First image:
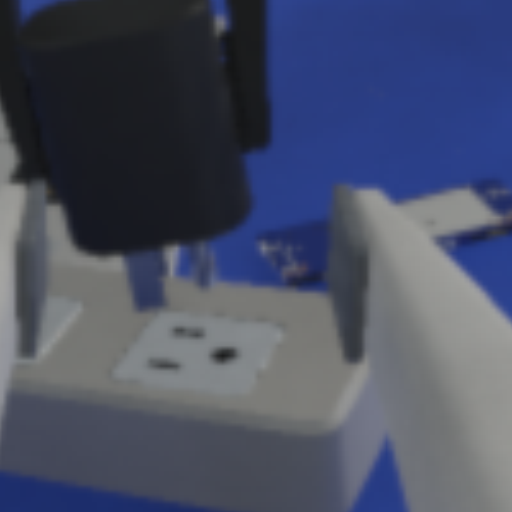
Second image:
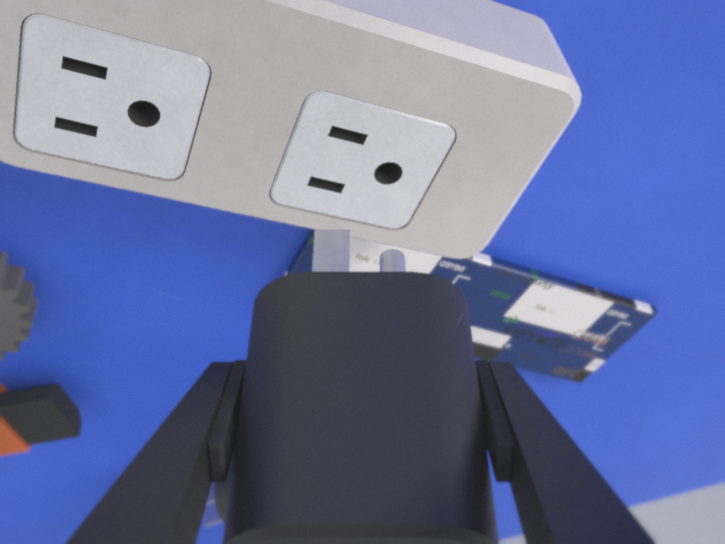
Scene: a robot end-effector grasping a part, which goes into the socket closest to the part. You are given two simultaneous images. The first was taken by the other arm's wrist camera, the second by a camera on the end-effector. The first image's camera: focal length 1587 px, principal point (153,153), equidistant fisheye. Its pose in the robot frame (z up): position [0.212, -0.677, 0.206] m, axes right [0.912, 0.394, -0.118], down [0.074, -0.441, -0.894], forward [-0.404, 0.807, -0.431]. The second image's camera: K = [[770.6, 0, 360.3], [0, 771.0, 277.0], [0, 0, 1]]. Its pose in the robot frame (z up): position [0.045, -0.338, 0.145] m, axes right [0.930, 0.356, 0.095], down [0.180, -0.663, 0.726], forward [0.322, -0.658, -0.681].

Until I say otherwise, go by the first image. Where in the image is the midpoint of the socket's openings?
(198,351)
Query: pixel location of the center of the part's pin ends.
(178,289)
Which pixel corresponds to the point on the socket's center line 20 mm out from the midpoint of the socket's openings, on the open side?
(188,269)
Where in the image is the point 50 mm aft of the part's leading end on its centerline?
(124,61)
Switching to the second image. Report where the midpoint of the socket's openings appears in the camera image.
(361,166)
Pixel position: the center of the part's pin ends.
(360,256)
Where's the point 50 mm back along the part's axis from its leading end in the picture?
(360,502)
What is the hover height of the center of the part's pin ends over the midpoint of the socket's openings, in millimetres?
19.1 mm
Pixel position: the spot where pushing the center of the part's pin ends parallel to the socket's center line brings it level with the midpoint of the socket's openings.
(351,190)
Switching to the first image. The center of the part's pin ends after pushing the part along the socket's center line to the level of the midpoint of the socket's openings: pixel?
(189,367)
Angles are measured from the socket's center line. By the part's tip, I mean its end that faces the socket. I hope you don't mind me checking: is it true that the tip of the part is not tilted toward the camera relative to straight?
No
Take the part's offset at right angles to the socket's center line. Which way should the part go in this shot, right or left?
It should go right.
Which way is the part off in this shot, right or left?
It's off to the left.
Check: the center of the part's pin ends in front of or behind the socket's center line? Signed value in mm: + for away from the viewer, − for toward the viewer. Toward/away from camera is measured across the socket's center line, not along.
-5.7
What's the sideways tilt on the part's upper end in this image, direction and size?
Left, 5°
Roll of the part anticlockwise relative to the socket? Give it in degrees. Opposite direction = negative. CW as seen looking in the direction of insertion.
21
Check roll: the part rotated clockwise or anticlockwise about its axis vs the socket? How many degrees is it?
Anticlockwise, 21 degrees
